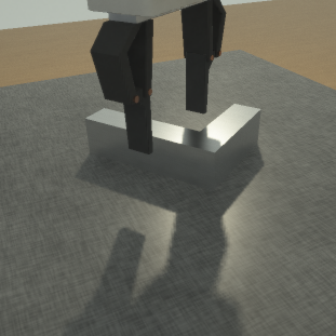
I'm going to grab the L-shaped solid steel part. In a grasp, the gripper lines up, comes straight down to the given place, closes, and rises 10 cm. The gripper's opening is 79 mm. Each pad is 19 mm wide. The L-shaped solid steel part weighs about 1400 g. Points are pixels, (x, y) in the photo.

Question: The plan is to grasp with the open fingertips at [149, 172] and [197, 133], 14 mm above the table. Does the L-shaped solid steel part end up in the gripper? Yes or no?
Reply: Yes
